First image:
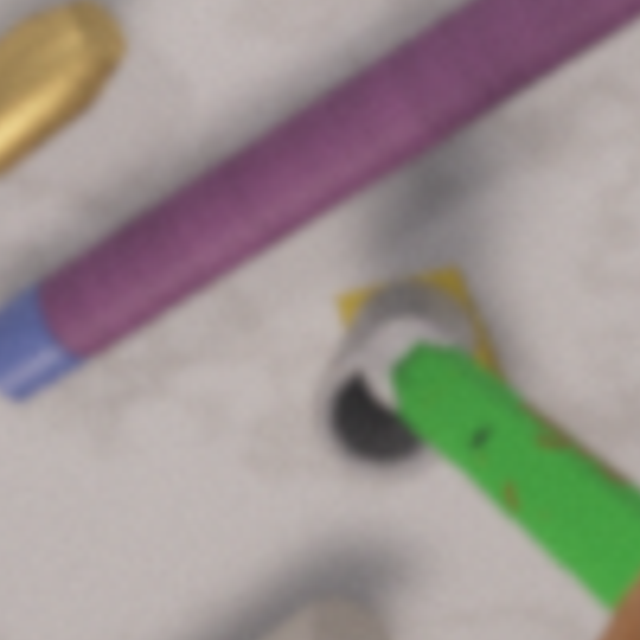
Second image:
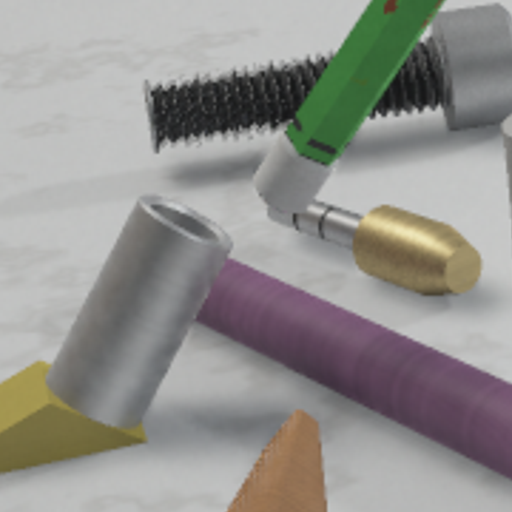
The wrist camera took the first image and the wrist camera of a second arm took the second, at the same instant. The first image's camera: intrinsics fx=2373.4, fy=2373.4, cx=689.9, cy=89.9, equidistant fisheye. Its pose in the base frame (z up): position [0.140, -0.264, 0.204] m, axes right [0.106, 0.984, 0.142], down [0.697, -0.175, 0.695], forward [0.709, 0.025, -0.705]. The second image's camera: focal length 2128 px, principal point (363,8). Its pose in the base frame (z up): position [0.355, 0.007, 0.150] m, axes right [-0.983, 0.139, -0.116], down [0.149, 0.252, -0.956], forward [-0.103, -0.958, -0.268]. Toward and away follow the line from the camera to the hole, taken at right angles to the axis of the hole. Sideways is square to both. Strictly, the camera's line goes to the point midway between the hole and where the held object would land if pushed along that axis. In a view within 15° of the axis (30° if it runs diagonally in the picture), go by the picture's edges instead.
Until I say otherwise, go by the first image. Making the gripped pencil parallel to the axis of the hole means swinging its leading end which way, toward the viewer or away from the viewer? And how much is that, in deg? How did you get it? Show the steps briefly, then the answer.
Leading end at (403,358)
50 mm back along its center line: (541,477)
If it were straight, that would be at (338,518)
The difference has a component of 100.9 px toward the viewer
At about 10.44 px/mm, that's 100.9 / 10.44 = 9.7 mm
Its tail end leans asin(9.7 / 50) = 11° that way, so its leading end points away from the viewer
Final answer: 11° toward
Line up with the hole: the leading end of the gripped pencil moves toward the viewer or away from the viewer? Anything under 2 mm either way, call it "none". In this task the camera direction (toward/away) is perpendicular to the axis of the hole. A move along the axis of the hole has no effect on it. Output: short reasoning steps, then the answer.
The first image: leading end at (403,358), hole at (381,418)
The second image: leading end at (278,195), hole at (187,219)
Let g be the gap along the axis, d the offset away from the first image's camera, and s the offset to the right in the first image
s ≈ -0.3 mm
In the first image it looks -6.9 mm out along the axis: 0.33 g + 0.94 d = -6.9
In the second image it looks 9.3 mm out along the axis: 0.97 g + 0.08 d - 0.22 s = 9.3
Solving: g = 10.4 mm, d = -11.0 mm
Final answer: Away
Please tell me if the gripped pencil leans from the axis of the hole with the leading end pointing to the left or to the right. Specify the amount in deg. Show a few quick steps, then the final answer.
Leading end at (403,358)
50 mm back along its center line: (541,477)
If it were straight, that would be at (338,518)
The difference has a component of 173.8 px to the right
At about 11.23 px/mm, that's 173.8 / 11.23 = 15.5 mm
Its tail end leans asin(15.5 / 50) = 18° that way, so its leading end points to the left
Final answer: 18° left
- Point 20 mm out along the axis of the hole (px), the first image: (358,475)
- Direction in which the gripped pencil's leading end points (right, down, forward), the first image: [-0.36, -0.11, 0.93]
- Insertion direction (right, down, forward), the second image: [-0.46, 0.88, 0.11]
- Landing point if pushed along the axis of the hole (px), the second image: (246,256)
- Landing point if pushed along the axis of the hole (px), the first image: (413,332)
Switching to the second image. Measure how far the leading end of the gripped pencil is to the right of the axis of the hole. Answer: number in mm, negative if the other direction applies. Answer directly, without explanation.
10.5
